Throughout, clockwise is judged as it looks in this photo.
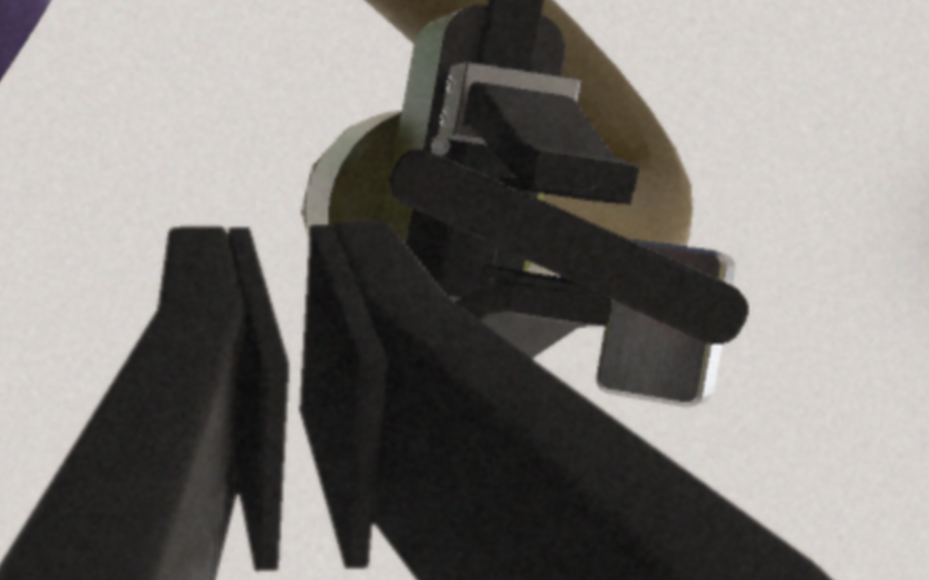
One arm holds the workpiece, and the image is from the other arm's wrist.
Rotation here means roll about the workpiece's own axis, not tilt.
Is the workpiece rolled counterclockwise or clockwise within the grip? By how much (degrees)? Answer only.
Clockwise, 16 degrees
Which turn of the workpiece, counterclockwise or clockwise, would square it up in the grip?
Counterclockwise
